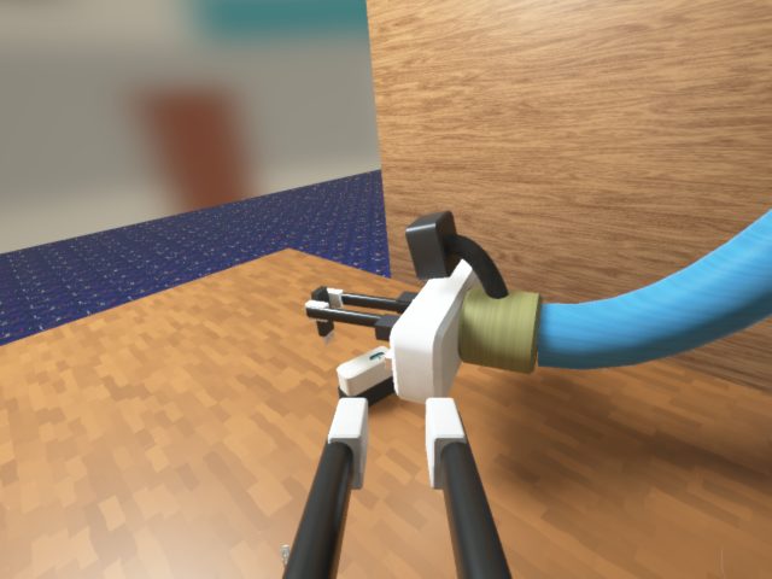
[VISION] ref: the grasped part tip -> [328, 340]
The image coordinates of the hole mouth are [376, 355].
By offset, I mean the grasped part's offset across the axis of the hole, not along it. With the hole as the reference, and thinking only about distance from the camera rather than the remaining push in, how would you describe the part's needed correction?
Closer to the camera

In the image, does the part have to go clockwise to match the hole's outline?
Yes.

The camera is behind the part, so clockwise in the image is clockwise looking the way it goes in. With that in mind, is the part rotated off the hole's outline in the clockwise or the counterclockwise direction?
It's rotated off in the counterclockwise direction.

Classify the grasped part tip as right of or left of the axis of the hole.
left
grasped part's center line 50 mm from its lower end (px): [319, 290]
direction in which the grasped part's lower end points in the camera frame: [0.07, 0.89, 0.45]
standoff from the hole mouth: 17.9 mm
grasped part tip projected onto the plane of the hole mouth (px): [331, 356]
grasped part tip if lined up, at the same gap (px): [374, 339]
